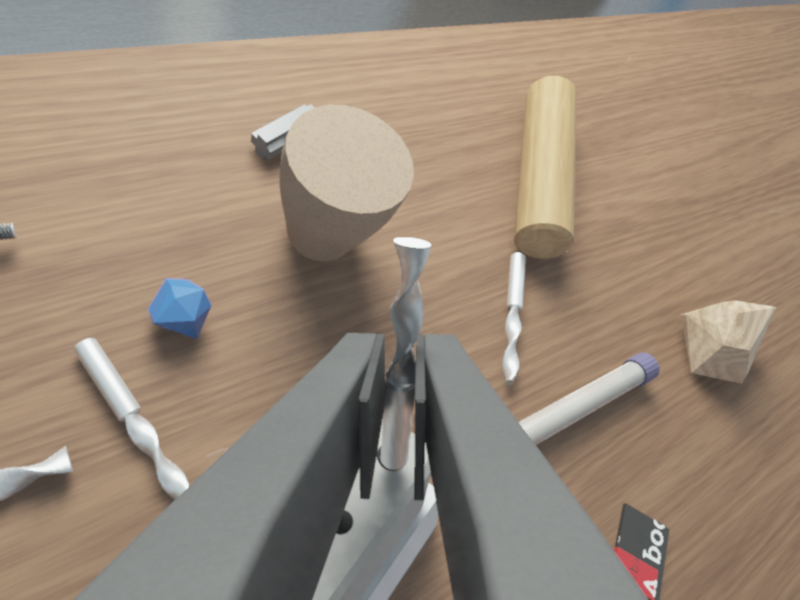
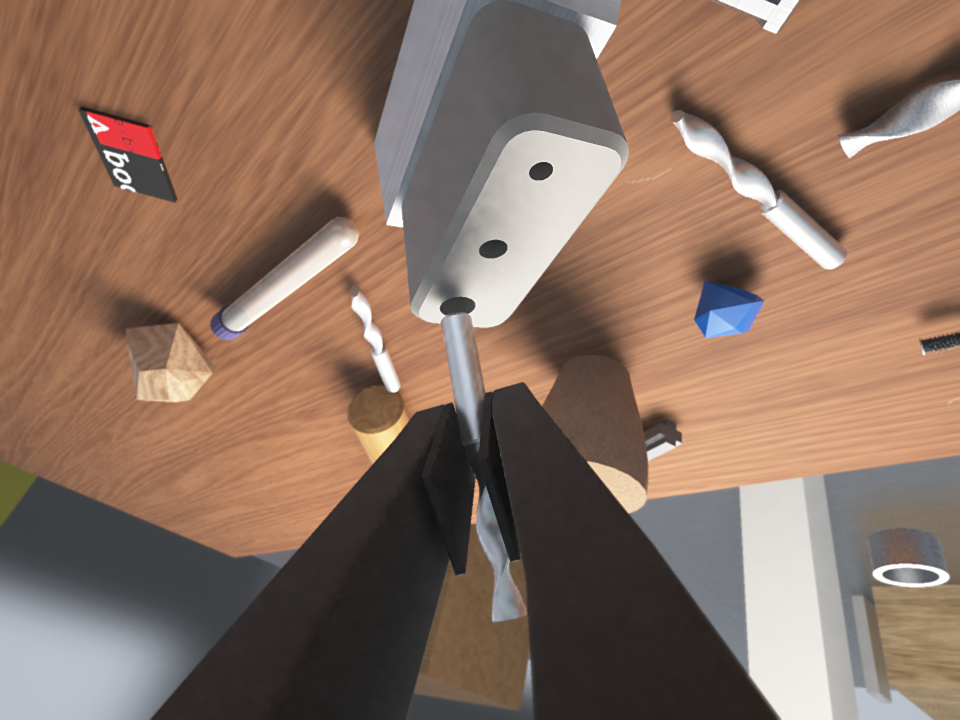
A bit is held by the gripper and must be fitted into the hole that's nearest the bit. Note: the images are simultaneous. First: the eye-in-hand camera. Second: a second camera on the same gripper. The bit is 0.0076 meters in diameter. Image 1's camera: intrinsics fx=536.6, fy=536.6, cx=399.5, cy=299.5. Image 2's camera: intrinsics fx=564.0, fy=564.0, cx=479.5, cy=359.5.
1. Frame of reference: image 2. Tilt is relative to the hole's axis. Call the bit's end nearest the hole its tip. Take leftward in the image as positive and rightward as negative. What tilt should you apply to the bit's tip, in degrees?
-2°
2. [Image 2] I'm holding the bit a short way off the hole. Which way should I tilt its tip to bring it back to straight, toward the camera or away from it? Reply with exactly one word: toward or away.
away
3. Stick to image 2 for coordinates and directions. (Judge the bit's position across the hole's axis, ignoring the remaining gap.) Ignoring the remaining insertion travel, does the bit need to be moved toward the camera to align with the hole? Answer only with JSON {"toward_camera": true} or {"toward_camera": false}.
{"toward_camera": false}
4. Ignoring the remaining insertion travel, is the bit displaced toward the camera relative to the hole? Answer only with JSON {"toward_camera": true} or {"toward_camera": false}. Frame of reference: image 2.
{"toward_camera": true}
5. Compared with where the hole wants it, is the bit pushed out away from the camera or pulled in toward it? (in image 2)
Pulled in
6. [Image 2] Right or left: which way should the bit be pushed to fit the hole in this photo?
It should be pushed to the right.
